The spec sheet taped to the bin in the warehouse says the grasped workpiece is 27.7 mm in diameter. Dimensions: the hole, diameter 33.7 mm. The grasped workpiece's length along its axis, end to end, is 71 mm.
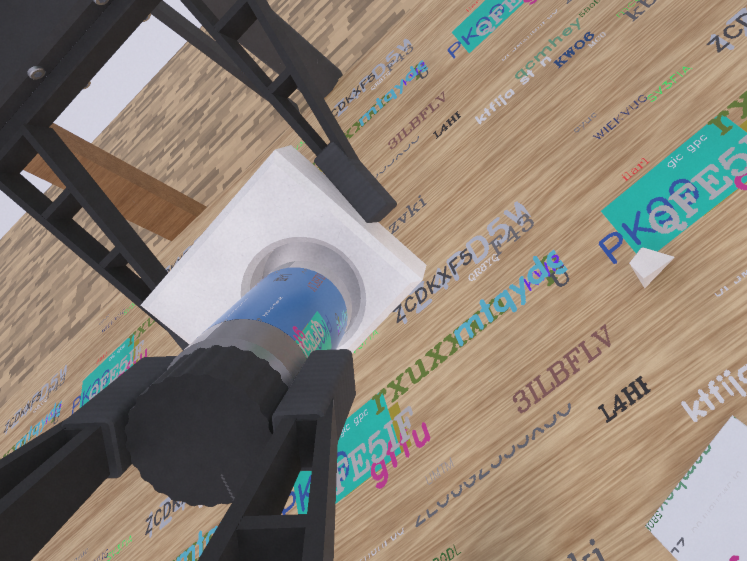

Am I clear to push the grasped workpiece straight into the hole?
Yes. It's lined up and straight, so slide it straight in.

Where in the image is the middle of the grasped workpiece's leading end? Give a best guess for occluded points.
[306, 304]

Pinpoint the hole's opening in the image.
[303, 297]

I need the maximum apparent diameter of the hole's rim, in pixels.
113

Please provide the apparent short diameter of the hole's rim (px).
104

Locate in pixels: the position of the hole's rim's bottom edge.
[306, 349]

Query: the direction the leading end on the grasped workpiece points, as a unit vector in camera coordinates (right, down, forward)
[0.00, -0.21, 0.98]

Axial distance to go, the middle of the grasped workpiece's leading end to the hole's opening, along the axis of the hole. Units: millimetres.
5 mm

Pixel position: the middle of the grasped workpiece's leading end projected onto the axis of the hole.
[298, 303]

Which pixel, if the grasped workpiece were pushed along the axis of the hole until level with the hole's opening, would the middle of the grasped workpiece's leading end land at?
[310, 298]

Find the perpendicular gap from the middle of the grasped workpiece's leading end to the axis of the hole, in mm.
2
